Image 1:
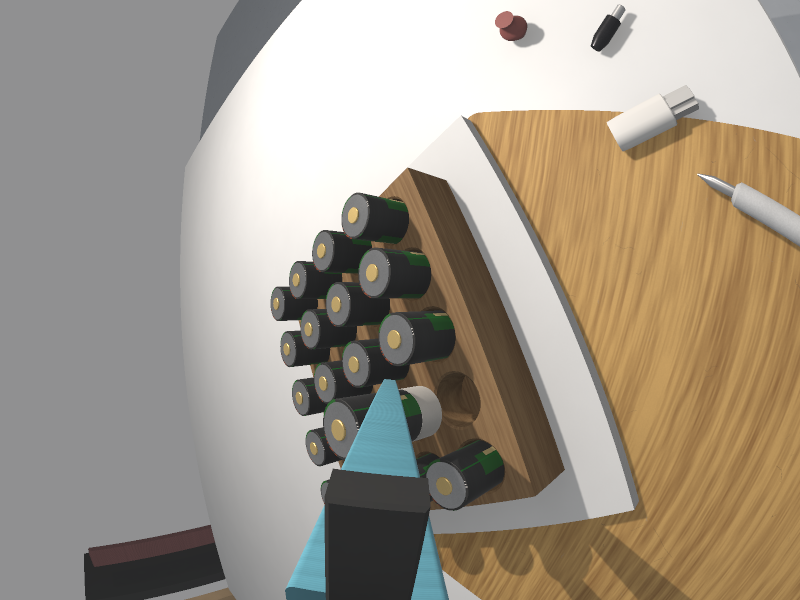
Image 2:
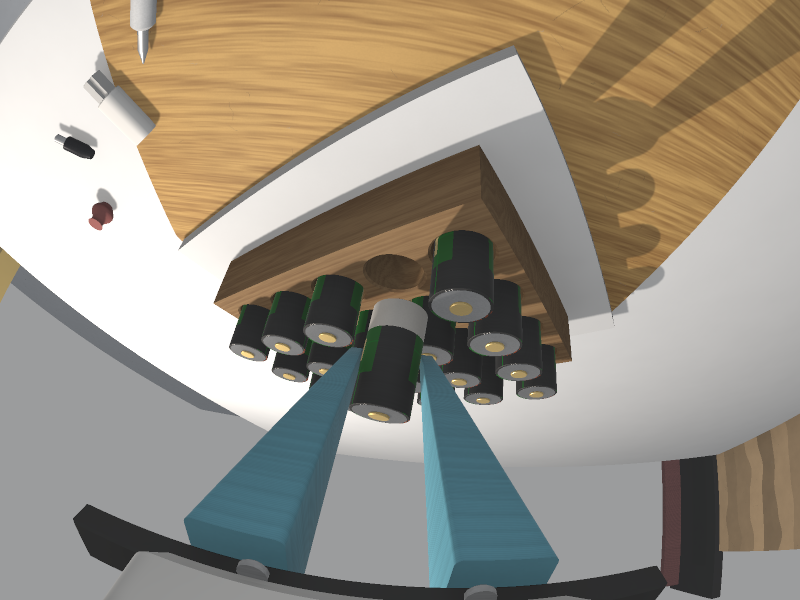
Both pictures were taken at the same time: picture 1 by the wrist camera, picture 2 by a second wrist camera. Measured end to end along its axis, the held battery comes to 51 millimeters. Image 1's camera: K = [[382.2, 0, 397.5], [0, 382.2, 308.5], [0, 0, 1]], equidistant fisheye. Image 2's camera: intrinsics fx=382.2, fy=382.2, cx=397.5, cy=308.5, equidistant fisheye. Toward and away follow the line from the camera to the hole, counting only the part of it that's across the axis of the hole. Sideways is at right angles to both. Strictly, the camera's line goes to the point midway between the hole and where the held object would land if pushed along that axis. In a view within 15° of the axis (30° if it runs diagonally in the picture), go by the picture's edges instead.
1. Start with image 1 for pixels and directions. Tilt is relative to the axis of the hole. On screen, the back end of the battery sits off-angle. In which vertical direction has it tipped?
Up
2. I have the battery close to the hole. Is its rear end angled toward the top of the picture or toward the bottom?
Top
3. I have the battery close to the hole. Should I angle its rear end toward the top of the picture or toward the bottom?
Bottom
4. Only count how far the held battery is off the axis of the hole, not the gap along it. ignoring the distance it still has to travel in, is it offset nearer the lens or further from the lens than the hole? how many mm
further from the lens, 9.5 mm
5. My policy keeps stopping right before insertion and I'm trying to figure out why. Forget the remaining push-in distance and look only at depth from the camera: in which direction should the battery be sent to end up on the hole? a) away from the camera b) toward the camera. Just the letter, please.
b
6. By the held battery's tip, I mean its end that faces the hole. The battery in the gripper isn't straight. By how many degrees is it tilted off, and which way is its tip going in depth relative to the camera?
2.4°, tip away from the camera
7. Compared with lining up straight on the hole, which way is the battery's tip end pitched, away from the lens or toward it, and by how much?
Away from the lens, 2.4°
